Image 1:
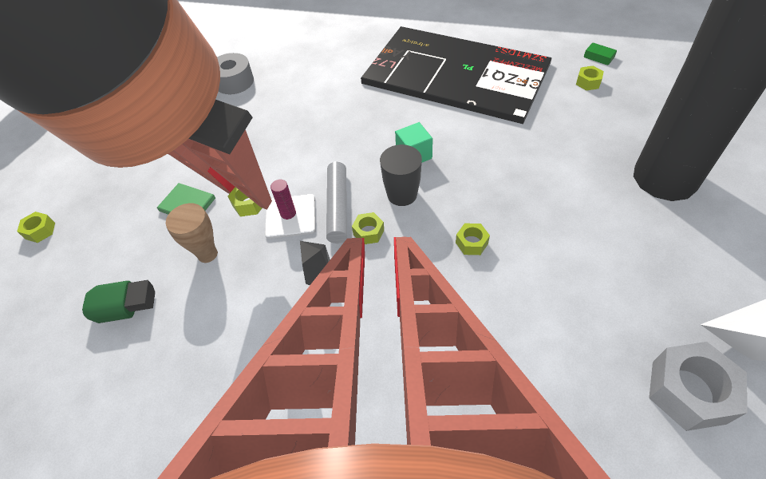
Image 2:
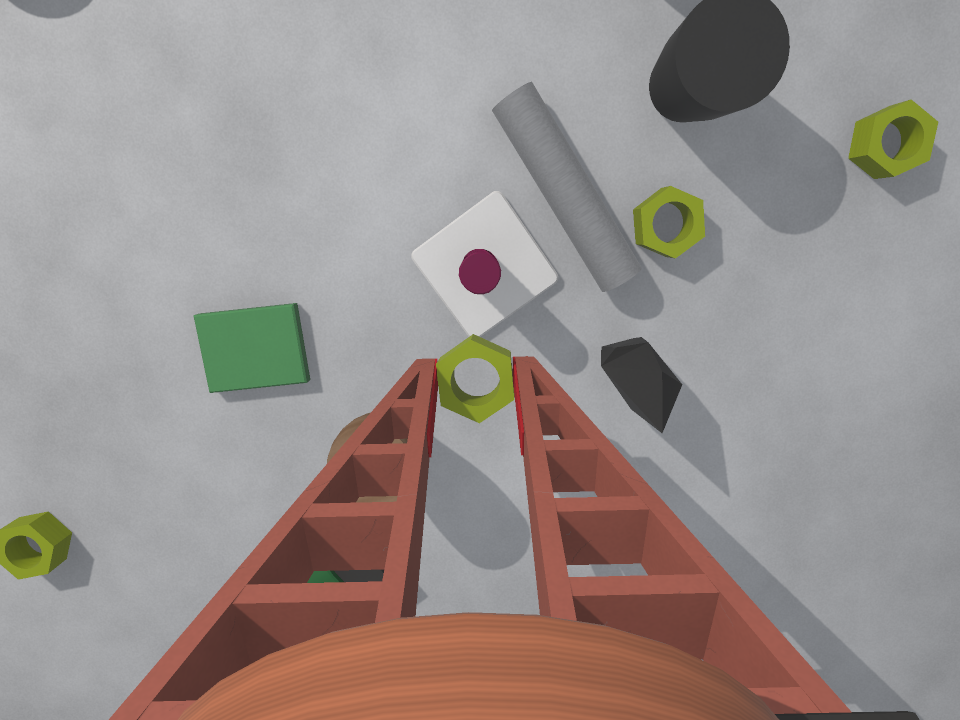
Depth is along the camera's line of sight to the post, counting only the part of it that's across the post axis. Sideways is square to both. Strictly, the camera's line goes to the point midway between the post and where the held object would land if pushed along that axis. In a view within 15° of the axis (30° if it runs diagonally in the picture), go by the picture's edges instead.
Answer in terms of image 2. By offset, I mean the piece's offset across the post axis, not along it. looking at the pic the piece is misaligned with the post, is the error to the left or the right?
to the left
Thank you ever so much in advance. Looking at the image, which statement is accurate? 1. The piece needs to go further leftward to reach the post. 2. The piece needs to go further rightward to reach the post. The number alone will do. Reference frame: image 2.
2
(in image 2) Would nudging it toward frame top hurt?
No
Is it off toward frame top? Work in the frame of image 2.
No
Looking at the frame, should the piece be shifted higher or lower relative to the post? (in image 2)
Higher
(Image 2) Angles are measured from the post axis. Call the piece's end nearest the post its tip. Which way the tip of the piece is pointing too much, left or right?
It points too much to the right.
